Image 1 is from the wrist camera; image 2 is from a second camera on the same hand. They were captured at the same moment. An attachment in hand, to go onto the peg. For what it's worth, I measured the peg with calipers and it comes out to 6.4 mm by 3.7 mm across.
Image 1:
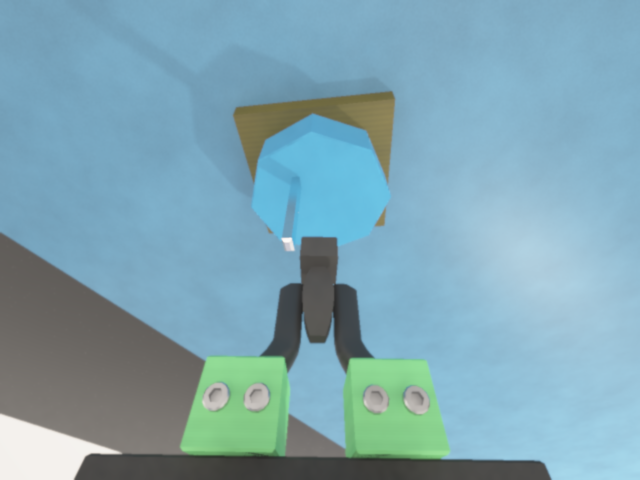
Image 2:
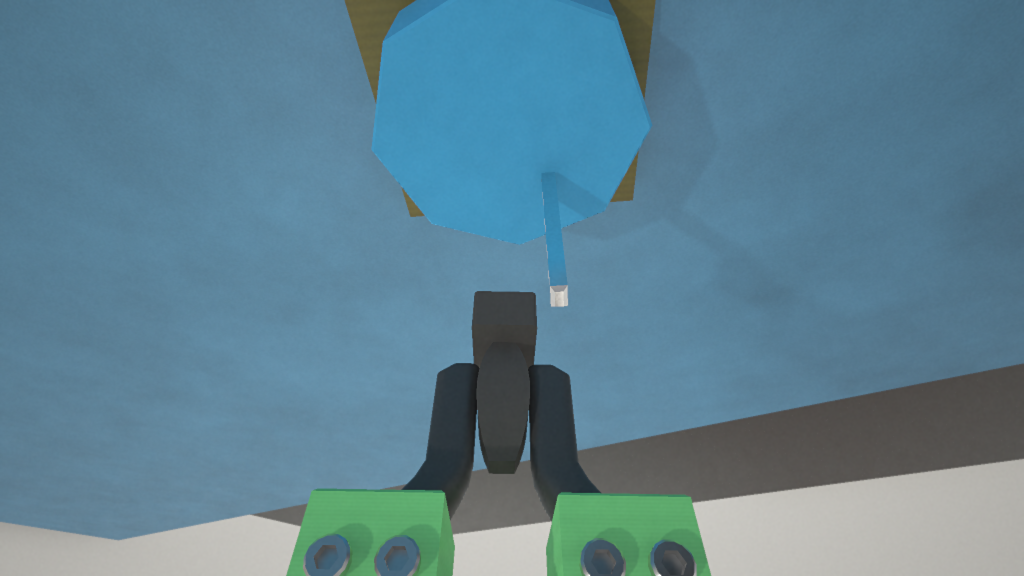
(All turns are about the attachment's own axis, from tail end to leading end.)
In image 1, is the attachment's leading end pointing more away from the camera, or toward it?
away
